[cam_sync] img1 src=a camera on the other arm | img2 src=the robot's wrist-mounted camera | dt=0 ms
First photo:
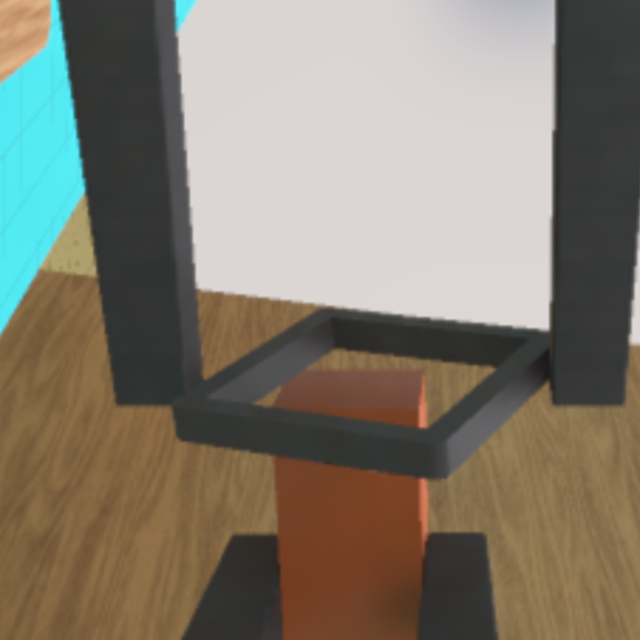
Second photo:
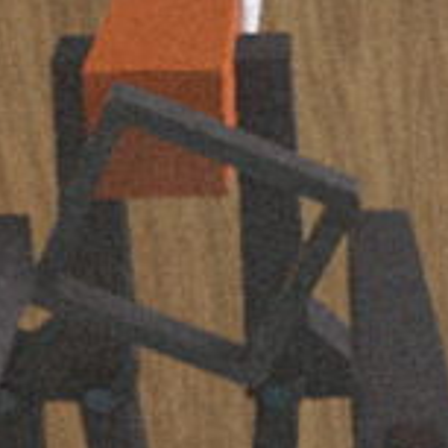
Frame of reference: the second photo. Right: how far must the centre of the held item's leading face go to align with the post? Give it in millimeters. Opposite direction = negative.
-7.0
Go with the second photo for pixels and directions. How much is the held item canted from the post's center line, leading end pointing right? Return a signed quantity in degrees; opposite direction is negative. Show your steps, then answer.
Leading end at (192, 232)
10 mm back along its center line: (182, 276)
If it were straight, that would be at (186, 269)
The difference has a component of 2.4 px left
At about 8.18 px/mm, that's 2.4 / 8.18 = 0.3 mm
Its back end leans asin(0.3 / 10) = 2° that way, so its leading end points right
=> 2
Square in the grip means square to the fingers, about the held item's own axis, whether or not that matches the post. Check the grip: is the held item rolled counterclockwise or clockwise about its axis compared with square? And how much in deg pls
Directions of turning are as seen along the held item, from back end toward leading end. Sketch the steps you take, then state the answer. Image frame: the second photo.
Across its leading end, its midline runs from (70, 184) to (311, 280)
Square in the fingers, that would run from (63, 230) to (322, 235)
So it's rolled about 25° clockwise
=> clockwise, 25°
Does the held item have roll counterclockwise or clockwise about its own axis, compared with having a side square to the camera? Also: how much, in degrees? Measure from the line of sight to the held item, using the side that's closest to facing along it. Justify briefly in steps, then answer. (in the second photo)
Across its leading end, its midline runs from (70, 184) to (311, 280)
Square to the camera, that would run from (64, 204) to (319, 261)
So it's rolled about 11° clockwise
=> clockwise, 11°
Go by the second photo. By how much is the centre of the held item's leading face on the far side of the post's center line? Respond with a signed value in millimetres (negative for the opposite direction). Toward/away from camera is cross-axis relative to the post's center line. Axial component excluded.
11.4
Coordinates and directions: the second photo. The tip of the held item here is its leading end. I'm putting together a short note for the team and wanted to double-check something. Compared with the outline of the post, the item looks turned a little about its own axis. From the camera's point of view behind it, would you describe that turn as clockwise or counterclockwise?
Clockwise
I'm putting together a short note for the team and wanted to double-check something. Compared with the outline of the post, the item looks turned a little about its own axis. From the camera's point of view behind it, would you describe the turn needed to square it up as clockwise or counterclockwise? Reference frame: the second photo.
Counterclockwise
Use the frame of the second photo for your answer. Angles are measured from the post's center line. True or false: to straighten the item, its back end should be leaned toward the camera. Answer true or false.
true
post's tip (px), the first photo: (351, 388)
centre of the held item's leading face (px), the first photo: (377, 401)
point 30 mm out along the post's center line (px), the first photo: (342, 140)
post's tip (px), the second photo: (156, 135)
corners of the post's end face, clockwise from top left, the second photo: (82, 71), (222, 69), (228, 197), (92, 199)
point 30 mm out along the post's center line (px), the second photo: (129, 243)
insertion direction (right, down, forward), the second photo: [0.00, -0.39, 0.92]
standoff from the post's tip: 2.1 mm
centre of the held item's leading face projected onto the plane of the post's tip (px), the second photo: (193, 225)
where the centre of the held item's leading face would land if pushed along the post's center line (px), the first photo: (378, 419)
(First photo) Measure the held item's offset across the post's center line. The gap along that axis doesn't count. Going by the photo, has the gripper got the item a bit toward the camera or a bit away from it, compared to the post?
A bit toward the camera, 13.1 mm.
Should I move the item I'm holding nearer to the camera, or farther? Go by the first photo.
I should move it farther.
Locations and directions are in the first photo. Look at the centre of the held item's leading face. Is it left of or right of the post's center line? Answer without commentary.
right
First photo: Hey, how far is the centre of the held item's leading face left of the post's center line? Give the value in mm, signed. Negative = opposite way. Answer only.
-3.0
